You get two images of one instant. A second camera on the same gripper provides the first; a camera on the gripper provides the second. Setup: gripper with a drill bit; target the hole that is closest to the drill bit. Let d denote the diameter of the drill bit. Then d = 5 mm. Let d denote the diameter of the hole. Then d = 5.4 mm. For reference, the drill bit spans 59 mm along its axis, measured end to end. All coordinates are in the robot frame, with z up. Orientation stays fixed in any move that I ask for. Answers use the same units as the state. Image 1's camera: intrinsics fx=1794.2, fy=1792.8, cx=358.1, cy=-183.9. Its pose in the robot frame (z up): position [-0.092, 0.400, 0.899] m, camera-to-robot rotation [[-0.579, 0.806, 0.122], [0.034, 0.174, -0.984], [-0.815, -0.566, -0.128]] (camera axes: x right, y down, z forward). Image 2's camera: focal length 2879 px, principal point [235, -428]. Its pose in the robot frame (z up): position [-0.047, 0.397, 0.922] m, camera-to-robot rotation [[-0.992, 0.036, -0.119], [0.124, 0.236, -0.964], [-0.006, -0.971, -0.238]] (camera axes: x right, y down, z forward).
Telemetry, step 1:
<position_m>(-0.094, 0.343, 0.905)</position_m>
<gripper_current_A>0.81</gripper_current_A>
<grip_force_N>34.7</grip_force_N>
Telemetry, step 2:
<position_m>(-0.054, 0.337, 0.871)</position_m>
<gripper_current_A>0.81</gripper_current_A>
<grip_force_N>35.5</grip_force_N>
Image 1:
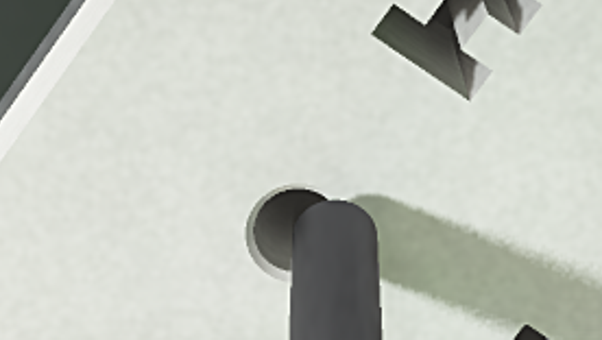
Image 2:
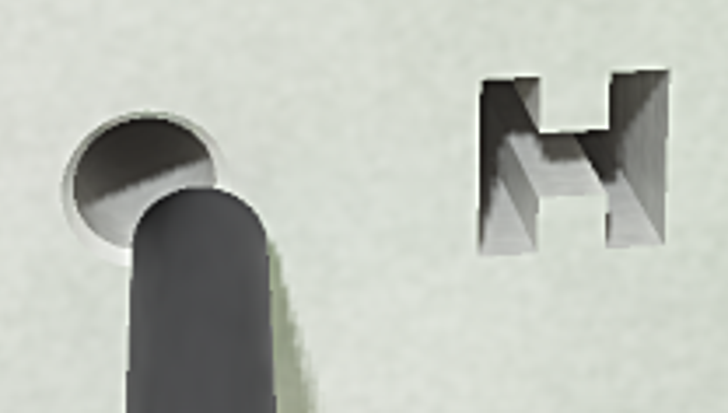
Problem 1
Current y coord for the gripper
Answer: 0.337 m
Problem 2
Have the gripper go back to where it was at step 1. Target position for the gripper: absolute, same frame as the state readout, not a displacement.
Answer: (-0.094, 0.343, 0.905)
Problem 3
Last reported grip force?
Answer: 35.5 N
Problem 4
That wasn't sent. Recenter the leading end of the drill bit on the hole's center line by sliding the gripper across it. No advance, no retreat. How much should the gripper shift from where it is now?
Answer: (0.002, 0.000, 0.001)
